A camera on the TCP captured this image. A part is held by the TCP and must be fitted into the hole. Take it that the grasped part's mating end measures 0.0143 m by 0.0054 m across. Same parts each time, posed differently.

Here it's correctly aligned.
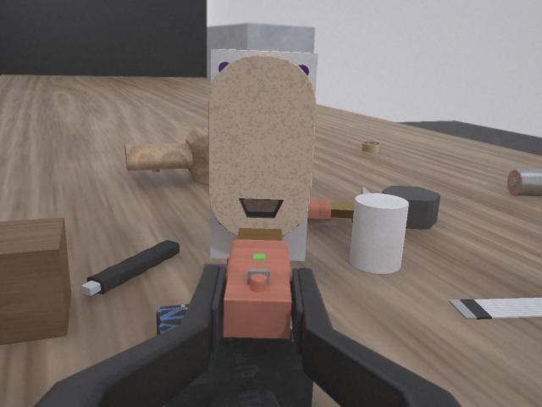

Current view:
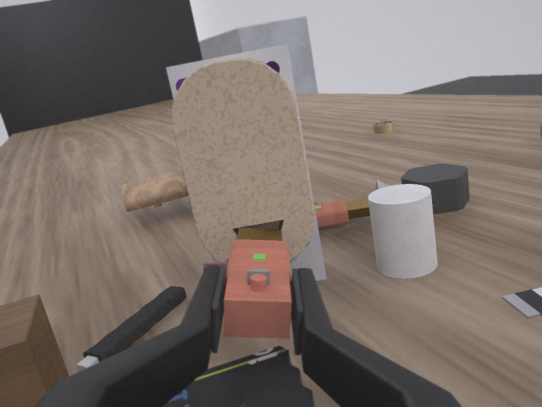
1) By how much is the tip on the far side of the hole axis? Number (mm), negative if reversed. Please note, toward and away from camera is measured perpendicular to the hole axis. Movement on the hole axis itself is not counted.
-0.3
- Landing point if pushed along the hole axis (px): (260, 234)

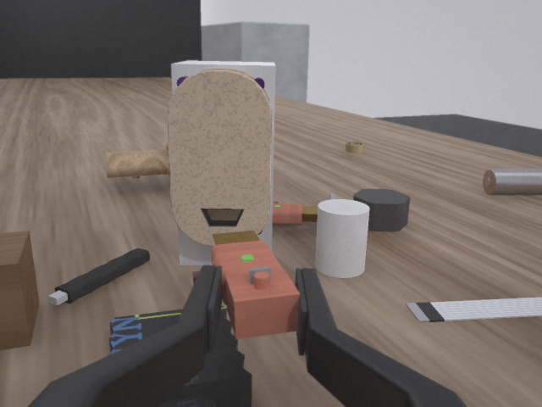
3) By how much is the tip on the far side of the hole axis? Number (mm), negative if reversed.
-6.1
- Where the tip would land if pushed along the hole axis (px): (238, 206)

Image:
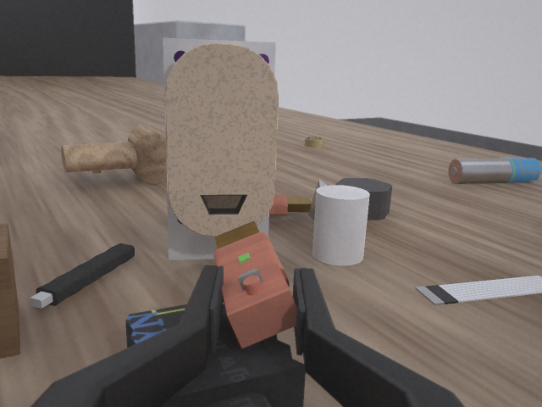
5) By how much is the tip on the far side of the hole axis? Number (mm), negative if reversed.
4.1
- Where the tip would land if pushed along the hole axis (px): (232, 213)

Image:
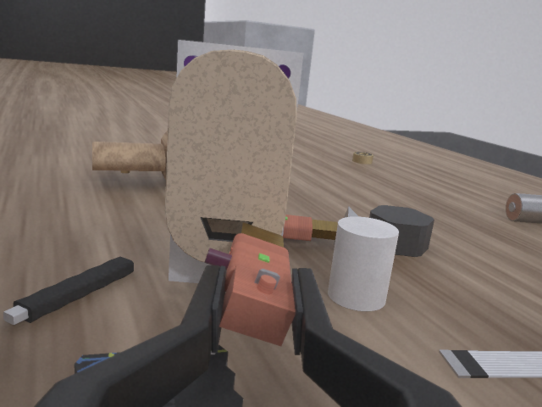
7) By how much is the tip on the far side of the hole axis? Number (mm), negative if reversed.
0.3
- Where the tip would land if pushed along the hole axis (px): (260, 235)

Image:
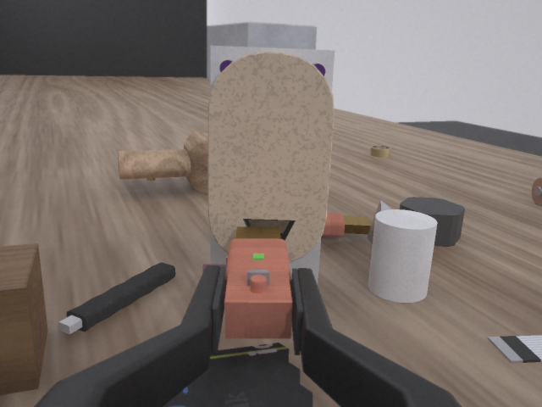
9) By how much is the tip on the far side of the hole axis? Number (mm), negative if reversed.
0.5
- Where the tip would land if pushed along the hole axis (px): (258, 231)

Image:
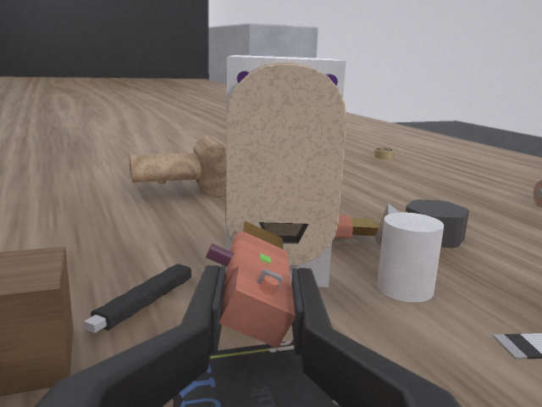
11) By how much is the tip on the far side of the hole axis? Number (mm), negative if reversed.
-2.7
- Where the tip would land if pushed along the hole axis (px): (260, 226)

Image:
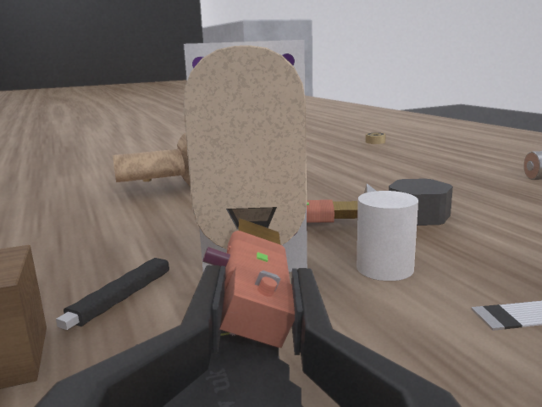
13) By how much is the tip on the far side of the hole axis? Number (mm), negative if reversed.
1.5
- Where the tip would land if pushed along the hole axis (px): (256, 222)
